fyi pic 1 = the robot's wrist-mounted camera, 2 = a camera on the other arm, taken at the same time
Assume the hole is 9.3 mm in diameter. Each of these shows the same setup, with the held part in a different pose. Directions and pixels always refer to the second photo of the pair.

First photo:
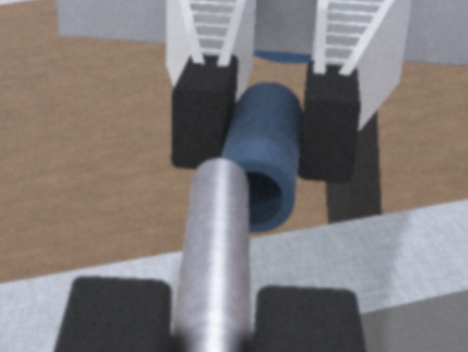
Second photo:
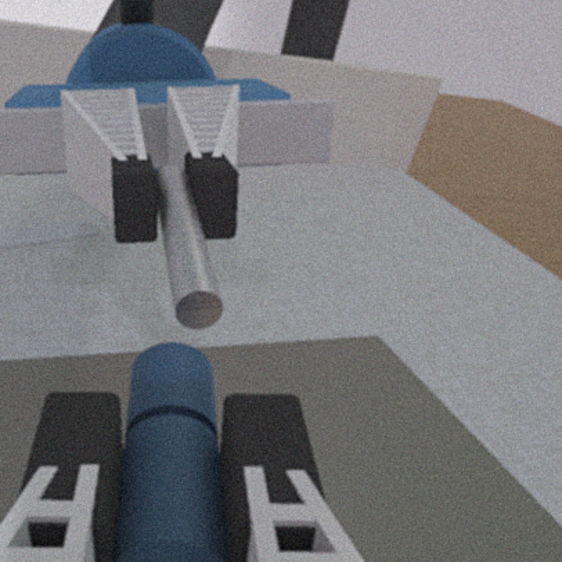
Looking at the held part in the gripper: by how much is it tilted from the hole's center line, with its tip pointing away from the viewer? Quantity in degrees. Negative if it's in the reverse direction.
4
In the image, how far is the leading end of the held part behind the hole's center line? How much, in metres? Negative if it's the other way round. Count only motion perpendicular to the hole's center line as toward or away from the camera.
-0.0061
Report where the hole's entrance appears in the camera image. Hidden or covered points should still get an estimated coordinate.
[171, 373]

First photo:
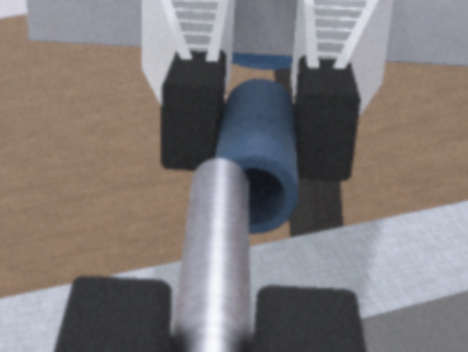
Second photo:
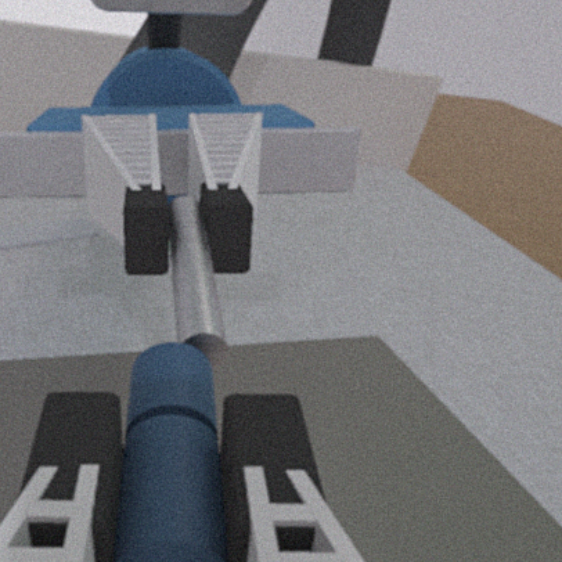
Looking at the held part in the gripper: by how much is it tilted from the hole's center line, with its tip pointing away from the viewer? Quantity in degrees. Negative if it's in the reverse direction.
2
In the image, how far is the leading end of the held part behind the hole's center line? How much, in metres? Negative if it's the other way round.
-0.0023
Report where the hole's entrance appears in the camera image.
[171, 373]

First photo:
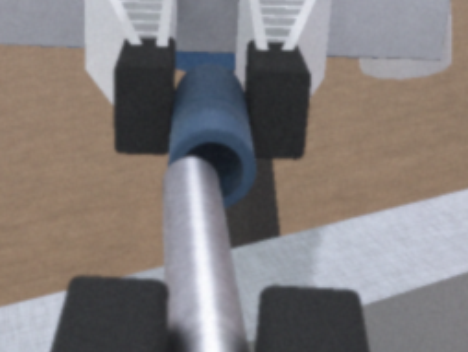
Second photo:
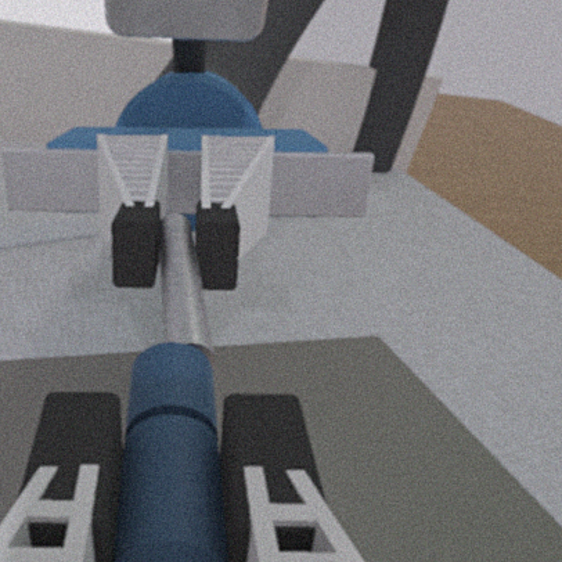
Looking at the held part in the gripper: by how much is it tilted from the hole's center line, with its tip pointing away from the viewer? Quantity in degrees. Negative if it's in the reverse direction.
0
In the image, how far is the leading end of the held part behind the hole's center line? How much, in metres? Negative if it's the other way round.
0.0006
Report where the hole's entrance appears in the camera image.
[171, 373]
